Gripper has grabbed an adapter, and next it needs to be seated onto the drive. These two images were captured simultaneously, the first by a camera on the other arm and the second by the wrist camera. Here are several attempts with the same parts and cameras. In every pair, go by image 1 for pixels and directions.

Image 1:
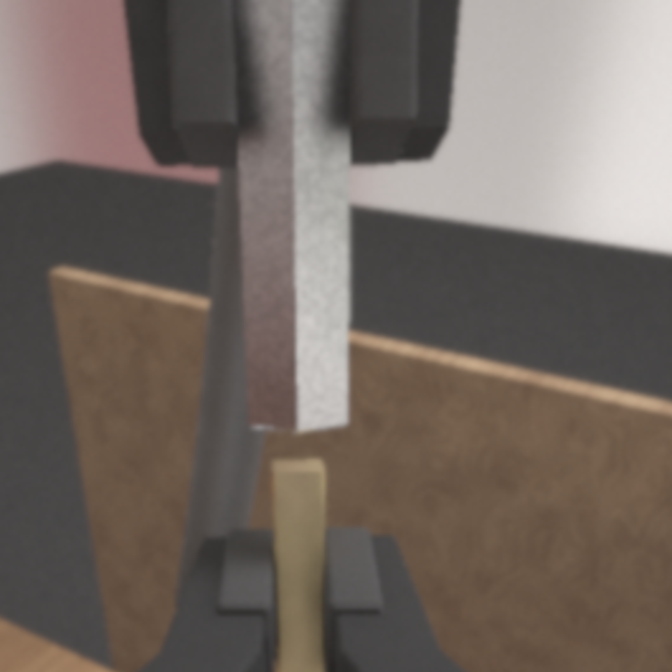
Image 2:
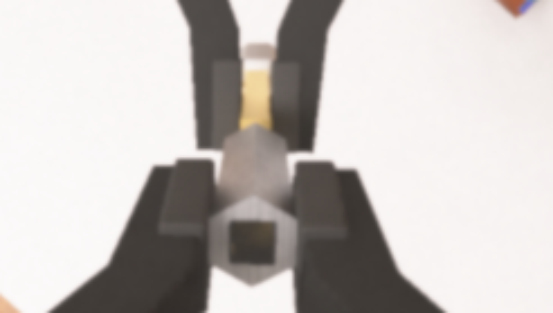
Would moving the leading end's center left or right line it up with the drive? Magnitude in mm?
0 mm
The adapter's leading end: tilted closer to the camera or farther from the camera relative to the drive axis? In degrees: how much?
Farther, 2°
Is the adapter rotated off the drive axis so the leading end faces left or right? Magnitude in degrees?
0°
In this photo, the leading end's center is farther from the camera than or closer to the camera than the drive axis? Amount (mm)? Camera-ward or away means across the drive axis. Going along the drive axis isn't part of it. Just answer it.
Farther, 3 mm

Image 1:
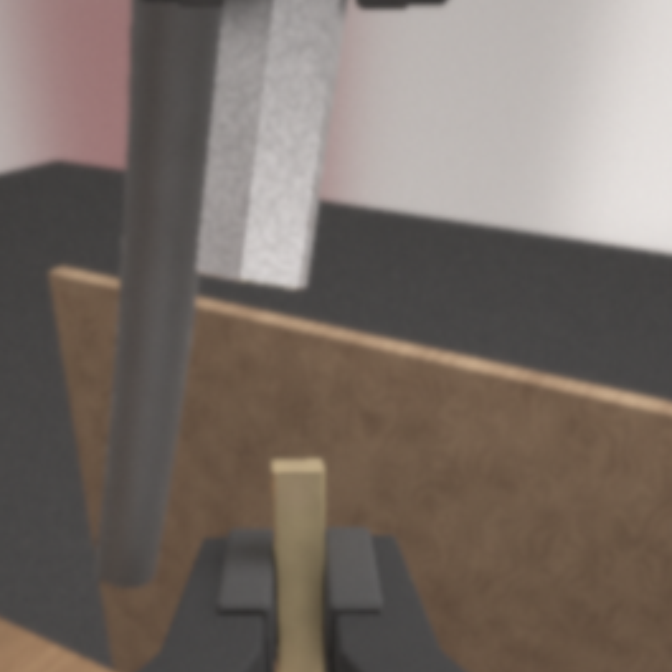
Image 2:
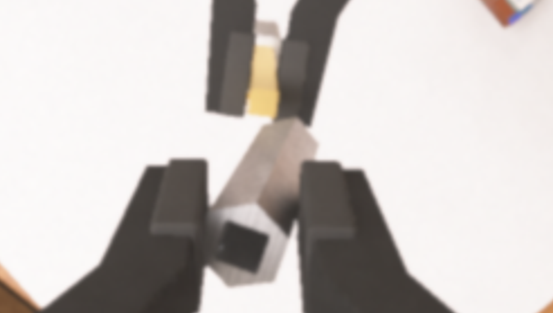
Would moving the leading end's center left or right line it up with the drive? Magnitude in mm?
Right, 5 mm
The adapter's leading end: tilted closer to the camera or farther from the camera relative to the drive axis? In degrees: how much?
0°
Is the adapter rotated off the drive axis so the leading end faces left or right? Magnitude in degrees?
Left, 10°
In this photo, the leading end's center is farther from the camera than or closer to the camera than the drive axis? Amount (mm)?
Farther, 3 mm

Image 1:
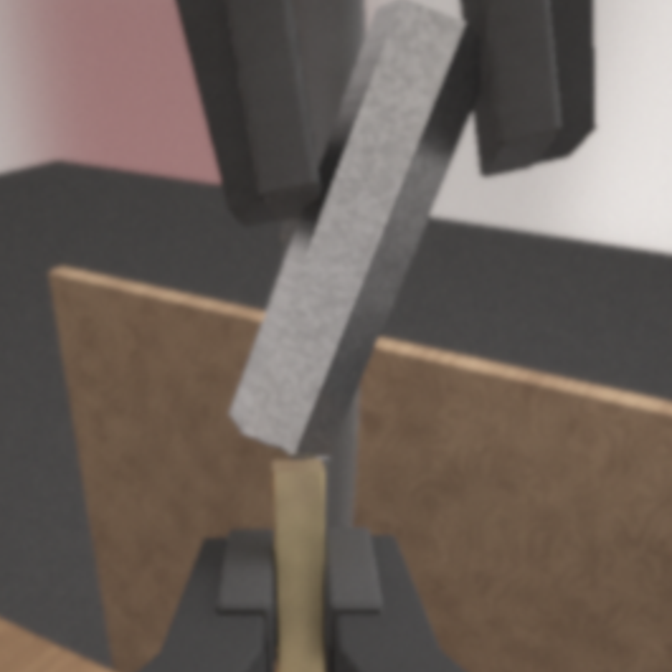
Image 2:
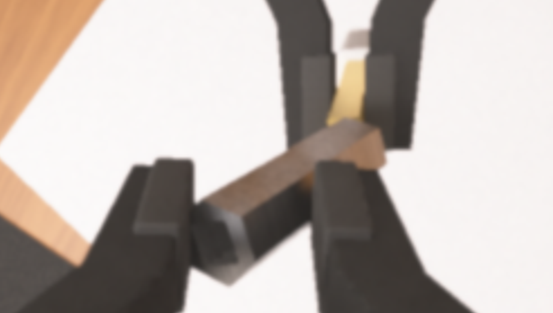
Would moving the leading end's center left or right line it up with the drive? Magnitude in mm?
Right, 2 mm
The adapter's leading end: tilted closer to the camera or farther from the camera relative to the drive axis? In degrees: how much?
0°
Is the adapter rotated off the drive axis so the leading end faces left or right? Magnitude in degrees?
Left, 22°
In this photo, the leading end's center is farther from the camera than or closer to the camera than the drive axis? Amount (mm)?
Farther, 3 mm

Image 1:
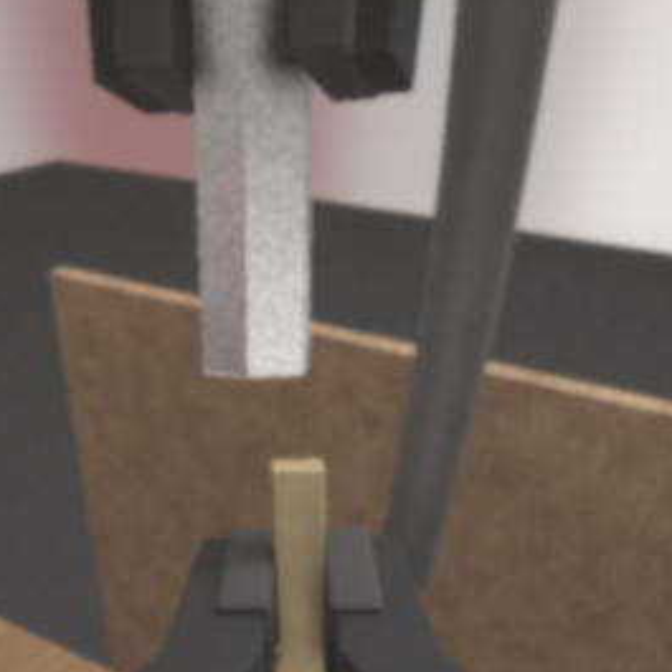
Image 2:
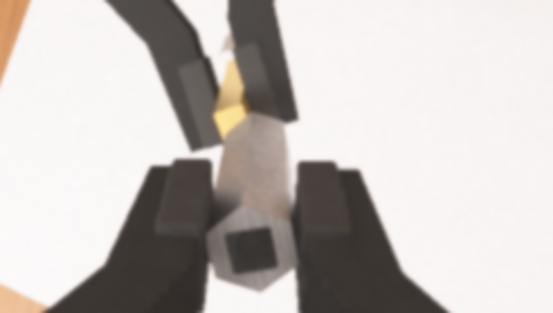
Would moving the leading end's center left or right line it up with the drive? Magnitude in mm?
Right, 5 mm
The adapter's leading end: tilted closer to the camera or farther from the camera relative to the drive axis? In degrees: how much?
Closer, 1°
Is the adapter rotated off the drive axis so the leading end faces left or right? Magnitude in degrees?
Left, 1°
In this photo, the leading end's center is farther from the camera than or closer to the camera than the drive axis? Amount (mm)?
Farther, 3 mm
